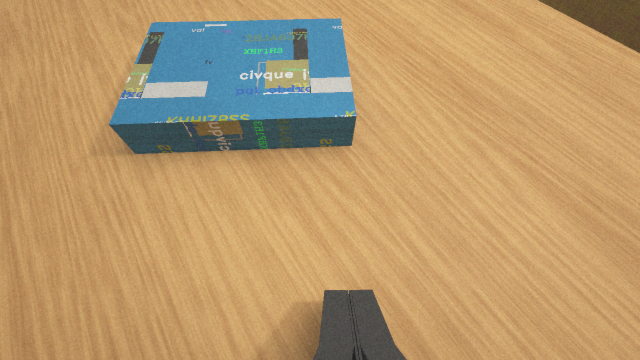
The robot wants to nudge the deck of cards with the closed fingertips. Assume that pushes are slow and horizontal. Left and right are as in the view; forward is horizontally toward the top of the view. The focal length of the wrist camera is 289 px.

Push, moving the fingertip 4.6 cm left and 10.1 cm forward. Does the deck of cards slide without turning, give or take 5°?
Yes
